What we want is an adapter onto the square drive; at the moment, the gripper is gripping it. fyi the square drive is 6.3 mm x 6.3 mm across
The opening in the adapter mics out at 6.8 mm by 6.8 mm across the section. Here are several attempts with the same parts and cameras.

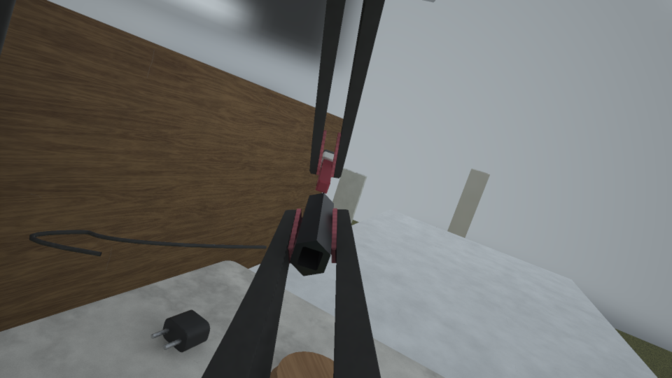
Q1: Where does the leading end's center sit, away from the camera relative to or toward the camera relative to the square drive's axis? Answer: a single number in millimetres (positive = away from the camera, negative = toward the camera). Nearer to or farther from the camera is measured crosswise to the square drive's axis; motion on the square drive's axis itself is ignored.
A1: +0.1
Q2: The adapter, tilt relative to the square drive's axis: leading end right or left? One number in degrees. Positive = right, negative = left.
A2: 0
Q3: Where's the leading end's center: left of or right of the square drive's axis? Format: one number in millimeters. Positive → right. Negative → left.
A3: 0.0
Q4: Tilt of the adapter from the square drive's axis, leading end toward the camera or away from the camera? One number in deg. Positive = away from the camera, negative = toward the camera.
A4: 0

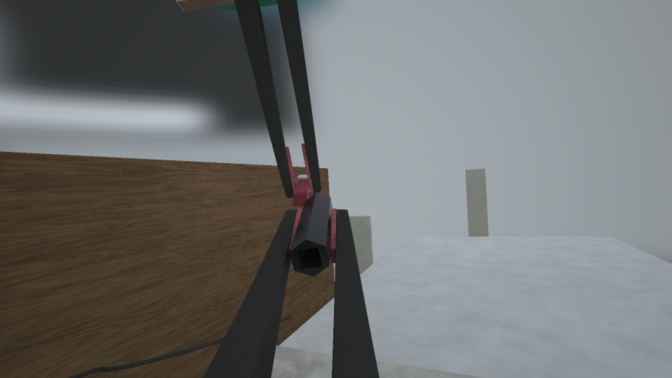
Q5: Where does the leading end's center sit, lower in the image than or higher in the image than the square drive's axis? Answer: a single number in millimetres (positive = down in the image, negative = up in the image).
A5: +2.7
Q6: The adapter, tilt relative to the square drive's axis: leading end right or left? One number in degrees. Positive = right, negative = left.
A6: +4
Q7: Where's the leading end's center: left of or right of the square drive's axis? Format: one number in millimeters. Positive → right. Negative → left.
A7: +8.5
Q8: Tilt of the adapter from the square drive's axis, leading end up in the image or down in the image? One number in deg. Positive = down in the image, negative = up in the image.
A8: -9

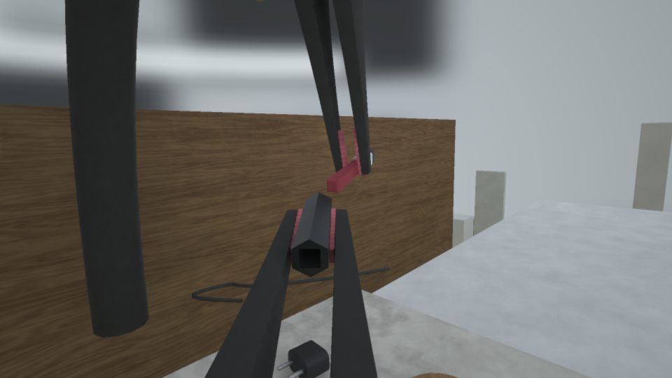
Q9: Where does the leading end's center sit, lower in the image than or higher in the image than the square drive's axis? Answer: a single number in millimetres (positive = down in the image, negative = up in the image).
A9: +3.8
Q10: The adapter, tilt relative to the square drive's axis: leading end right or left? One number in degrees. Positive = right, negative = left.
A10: -17
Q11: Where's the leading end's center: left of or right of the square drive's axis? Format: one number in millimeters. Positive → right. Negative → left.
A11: +0.3
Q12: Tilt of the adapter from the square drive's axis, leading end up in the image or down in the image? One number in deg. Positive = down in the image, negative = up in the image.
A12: 0

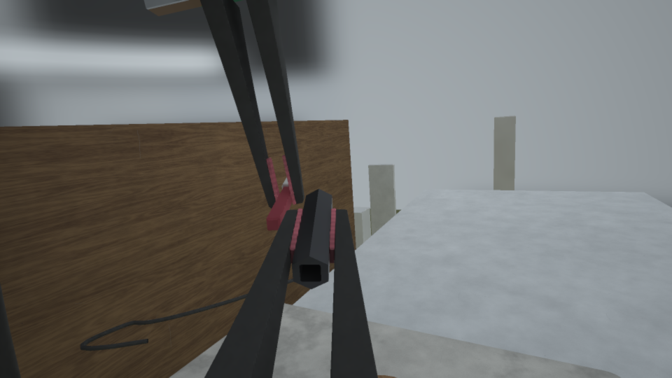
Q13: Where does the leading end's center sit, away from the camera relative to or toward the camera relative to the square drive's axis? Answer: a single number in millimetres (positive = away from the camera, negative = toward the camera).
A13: -18.2
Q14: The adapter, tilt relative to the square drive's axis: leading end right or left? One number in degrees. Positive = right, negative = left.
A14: -3
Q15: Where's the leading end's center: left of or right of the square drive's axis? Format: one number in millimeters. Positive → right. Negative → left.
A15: +16.1
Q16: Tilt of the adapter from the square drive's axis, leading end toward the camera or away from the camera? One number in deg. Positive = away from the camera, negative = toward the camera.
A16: -8

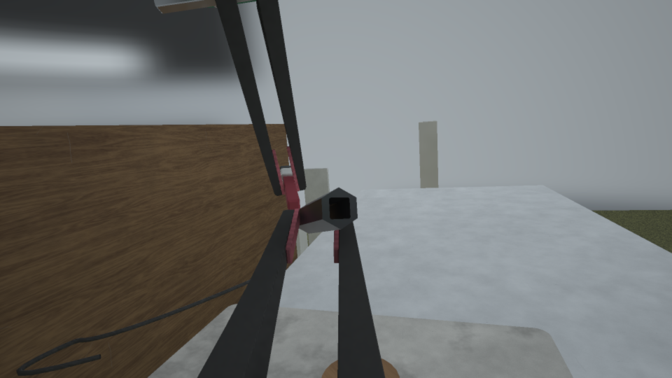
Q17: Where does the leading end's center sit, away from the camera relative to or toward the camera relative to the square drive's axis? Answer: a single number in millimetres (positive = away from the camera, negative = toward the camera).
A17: -1.5
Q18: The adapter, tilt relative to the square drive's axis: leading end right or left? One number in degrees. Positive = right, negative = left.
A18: -11
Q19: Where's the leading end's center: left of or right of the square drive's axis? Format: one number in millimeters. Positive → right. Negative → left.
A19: +4.8
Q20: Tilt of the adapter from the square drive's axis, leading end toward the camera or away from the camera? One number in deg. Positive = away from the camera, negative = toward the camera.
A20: +22

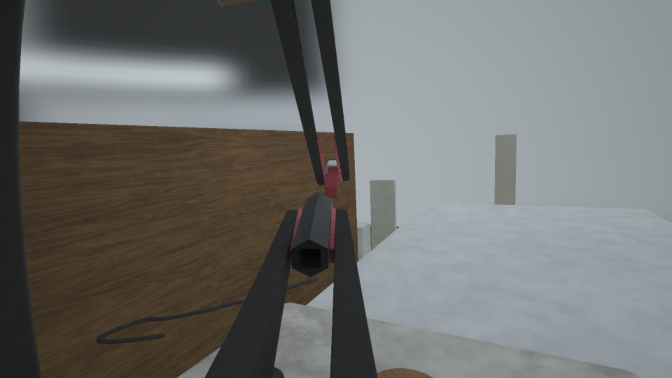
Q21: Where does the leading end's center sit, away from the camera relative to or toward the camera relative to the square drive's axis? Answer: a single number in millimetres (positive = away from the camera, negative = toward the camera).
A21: +2.0
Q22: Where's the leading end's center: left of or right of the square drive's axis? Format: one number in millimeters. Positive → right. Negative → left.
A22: -4.5
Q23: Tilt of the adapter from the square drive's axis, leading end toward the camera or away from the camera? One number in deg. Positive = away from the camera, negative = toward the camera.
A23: -3

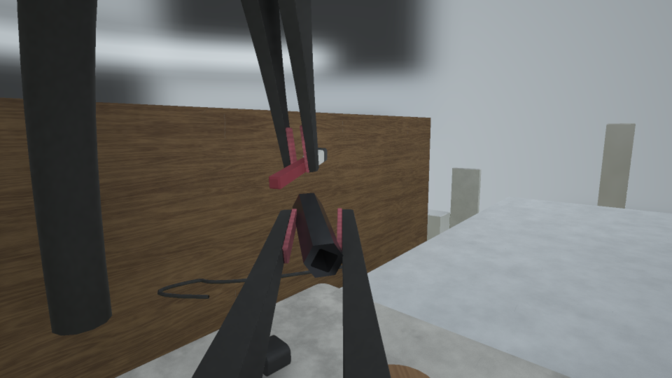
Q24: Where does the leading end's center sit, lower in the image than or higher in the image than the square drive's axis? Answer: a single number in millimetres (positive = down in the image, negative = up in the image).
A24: +3.7
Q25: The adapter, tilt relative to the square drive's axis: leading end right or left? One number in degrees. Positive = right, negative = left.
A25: -26
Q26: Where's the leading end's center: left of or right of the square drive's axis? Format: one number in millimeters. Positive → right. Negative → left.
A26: +23.6
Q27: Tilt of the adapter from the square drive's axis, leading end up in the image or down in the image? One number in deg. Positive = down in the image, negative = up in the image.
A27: -2

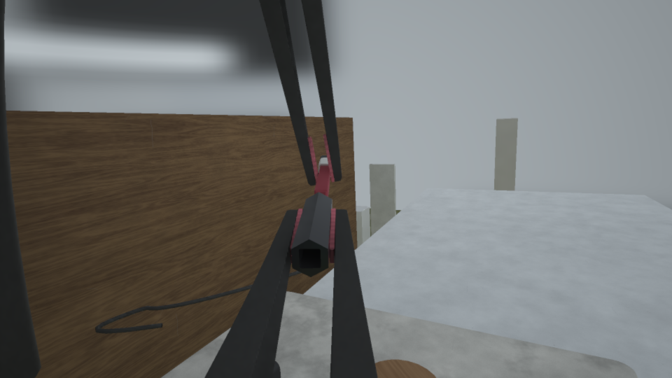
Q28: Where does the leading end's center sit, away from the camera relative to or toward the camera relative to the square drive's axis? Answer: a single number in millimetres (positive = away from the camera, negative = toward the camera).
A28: 0.0
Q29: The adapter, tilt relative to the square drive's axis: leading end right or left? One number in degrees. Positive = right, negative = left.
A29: 0
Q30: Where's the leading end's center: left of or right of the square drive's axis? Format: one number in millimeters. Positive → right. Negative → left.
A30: 0.0
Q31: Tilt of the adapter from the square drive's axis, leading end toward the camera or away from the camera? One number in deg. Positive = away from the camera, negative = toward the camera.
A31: 0
